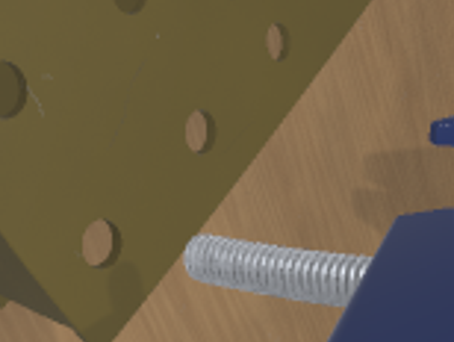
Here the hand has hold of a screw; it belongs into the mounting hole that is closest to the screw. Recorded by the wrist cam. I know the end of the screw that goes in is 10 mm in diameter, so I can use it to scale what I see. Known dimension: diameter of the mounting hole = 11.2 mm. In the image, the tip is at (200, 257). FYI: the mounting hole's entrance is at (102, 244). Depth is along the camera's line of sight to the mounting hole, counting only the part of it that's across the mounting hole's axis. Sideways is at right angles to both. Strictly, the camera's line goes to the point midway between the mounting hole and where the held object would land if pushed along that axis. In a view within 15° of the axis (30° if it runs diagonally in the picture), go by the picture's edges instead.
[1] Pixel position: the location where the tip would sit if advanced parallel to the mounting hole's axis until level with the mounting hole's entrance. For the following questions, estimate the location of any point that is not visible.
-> (114, 234)
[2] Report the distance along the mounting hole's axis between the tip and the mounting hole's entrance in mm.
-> 25 mm
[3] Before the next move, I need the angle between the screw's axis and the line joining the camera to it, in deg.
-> 48 degrees
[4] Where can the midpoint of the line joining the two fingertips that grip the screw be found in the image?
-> (448, 281)
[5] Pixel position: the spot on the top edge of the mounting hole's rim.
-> (107, 220)
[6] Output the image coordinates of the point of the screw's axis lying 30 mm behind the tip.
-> (333, 279)
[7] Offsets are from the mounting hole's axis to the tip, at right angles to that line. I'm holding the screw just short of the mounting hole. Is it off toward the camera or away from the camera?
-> It's off away from the camera.
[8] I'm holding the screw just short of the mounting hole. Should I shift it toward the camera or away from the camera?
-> I should shift it toward the camera.
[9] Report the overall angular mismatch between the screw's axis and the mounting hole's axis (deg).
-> 1 degree
